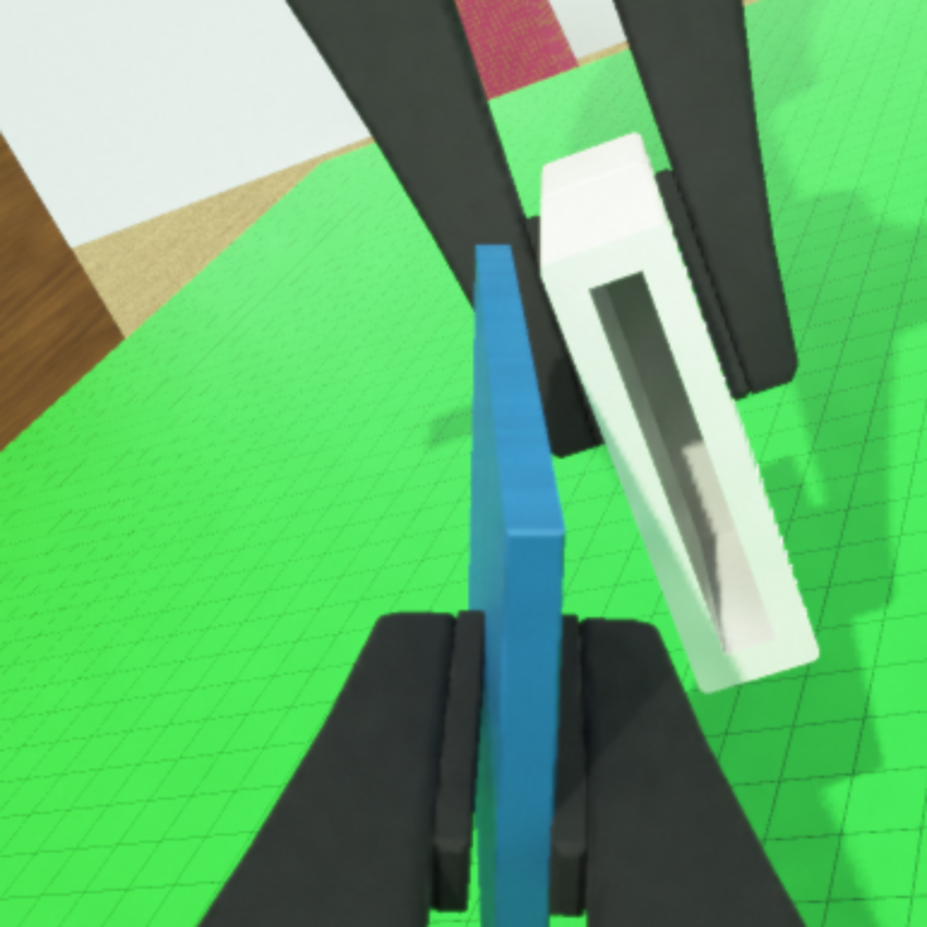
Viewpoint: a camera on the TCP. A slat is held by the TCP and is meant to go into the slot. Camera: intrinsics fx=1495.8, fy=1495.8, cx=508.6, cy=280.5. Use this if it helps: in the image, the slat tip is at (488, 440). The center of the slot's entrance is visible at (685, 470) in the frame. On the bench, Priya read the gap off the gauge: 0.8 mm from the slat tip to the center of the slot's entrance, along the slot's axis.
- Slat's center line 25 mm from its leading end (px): (498, 559)
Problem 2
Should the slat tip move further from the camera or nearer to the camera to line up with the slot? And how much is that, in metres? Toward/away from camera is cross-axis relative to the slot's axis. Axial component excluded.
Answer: 0.005 m further
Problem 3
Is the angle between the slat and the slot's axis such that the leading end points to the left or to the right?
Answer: Left
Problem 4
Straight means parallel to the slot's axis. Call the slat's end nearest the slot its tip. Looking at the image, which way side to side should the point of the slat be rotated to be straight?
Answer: Right
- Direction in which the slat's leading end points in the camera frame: [-0.05, -0.27, 0.96]
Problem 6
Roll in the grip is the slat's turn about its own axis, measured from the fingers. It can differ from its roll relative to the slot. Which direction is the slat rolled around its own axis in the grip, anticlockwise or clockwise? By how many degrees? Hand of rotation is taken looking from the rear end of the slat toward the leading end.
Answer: 0°
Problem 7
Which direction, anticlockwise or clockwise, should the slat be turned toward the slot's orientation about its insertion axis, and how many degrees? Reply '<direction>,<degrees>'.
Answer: anticlockwise,22
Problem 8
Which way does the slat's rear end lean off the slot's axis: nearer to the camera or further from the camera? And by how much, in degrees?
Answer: 1° nearer
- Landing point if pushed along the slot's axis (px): (488, 437)
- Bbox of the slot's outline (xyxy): [587, 269, 776, 655]
